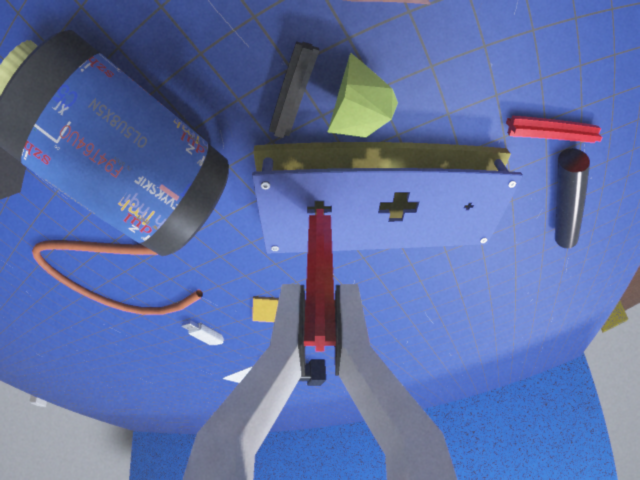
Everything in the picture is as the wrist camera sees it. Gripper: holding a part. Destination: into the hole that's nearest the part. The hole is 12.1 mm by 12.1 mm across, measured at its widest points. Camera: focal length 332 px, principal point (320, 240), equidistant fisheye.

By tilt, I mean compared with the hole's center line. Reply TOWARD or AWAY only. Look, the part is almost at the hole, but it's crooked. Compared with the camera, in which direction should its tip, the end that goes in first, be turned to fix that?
TOWARD
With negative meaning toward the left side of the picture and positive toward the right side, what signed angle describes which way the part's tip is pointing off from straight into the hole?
+3°
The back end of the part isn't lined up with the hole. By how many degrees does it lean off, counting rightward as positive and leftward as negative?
-3°
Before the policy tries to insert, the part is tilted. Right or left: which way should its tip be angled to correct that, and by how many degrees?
Left, 3 degrees
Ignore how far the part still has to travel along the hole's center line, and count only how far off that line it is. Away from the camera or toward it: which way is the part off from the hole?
away
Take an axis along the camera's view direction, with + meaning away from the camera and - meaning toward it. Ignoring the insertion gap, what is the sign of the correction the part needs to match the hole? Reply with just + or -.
-
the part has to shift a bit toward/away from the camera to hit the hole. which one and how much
toward, 1.4 mm
